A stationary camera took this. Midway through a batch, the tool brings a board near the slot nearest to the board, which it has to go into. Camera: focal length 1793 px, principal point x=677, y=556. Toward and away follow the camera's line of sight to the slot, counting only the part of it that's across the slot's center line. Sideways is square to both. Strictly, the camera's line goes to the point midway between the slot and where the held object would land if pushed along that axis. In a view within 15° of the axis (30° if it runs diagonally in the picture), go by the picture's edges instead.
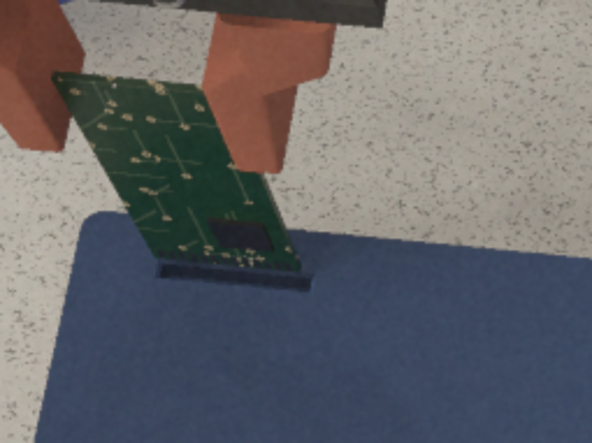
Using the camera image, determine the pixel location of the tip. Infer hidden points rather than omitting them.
x=228, y=262

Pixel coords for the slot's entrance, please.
x=235, y=276

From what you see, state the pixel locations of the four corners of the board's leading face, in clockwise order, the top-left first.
x=156, y=251, x=302, y=265, x=300, y=273, x=155, y=258

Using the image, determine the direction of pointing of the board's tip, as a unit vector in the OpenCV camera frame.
[-0.02, 0.29, 0.96]

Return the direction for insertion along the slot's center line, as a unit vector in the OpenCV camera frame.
[-0.02, 0.29, 0.96]

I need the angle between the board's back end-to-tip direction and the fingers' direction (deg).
0.0 deg

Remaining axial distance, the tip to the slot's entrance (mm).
6.5 mm

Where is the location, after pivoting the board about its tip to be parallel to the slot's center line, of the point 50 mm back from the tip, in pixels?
x=160, y=124

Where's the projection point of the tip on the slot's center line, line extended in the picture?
x=227, y=261

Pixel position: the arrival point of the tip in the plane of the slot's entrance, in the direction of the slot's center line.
x=235, y=277

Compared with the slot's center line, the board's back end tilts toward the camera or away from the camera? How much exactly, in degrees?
0.0 deg
